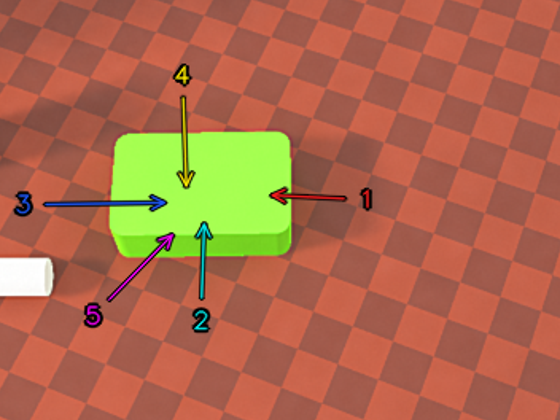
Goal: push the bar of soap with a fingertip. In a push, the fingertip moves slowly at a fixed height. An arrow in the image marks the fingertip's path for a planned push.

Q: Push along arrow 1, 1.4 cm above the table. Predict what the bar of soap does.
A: It slides along with almost no turn.

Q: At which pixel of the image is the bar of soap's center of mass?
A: [203, 194]

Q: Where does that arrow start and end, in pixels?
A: From [344, 198] to [272, 195]
